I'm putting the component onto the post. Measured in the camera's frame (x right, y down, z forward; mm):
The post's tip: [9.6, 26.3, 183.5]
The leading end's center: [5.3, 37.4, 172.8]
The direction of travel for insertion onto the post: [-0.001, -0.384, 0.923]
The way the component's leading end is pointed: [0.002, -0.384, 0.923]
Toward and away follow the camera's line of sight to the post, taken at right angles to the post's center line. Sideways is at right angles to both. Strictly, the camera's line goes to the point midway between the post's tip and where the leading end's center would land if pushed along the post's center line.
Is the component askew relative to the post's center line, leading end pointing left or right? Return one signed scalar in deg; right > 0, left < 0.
0

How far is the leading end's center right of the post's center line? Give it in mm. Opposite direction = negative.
-5

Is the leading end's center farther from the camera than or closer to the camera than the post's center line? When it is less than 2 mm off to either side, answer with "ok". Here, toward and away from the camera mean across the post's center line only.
farther
